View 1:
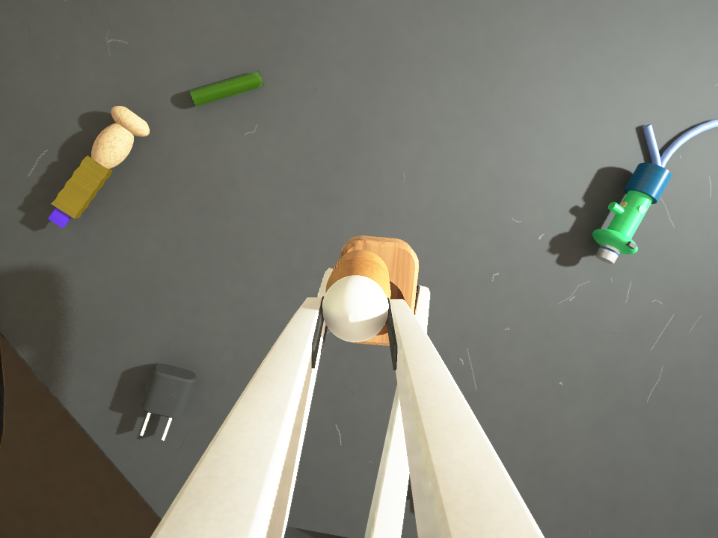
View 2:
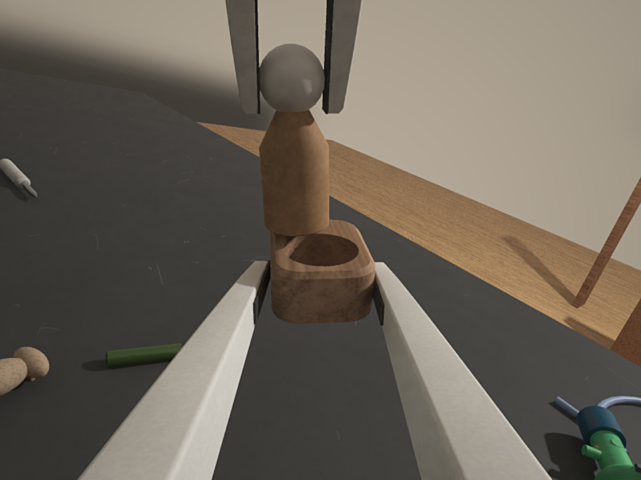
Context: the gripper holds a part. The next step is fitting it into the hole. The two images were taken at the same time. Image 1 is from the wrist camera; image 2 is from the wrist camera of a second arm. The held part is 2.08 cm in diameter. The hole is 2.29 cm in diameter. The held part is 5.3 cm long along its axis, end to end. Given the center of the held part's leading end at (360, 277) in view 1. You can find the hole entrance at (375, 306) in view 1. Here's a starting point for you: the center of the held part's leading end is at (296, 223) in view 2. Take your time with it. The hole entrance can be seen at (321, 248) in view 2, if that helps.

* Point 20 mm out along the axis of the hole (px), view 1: (377, 322)
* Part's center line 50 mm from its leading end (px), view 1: (354, 314)
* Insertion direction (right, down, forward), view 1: [0.00, -0.18, 0.98]
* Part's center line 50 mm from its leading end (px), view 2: (290, 55)
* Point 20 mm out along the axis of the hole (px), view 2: (323, 185)
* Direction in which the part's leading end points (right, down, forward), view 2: [0.01, 0.91, 0.42]
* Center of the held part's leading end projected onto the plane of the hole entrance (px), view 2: (296, 233)
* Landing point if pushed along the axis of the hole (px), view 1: (360, 275)
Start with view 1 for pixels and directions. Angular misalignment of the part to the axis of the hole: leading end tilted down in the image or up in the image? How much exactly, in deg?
0 degrees
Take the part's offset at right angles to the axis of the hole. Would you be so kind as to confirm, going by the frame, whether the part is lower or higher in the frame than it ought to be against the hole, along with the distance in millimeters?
Higher, 12.2 mm
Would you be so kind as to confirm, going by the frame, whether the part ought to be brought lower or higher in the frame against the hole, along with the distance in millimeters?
Lower, 12.2 mm
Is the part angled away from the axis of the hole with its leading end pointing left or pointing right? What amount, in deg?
Right, 2 degrees
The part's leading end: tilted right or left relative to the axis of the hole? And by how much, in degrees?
Right, 2 degrees
